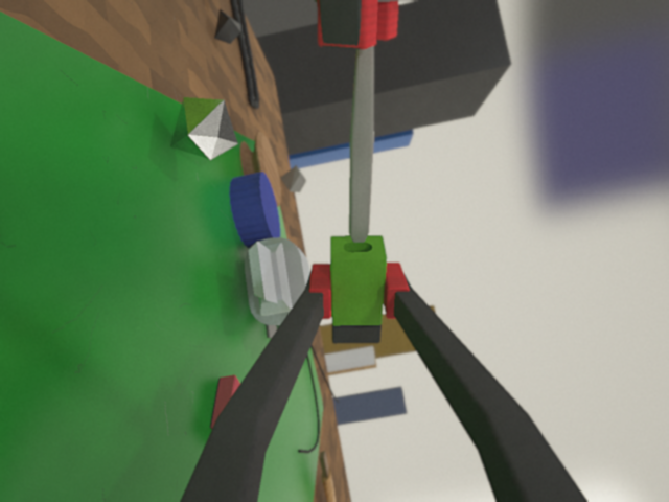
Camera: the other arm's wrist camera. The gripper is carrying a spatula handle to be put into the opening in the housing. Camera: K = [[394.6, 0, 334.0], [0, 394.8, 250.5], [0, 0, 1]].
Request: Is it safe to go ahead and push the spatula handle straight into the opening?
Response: No. Twist the spatula handle 3 deg clockwise, as seen from its tail end. Then slide it straight in.
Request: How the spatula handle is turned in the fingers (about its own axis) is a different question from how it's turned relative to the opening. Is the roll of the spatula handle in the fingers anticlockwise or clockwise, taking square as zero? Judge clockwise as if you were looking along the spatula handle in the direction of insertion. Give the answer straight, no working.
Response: Anticlockwise
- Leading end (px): (358, 240)
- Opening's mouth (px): (357, 247)
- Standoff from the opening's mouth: 2.6 mm
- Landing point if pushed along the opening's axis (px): (358, 246)
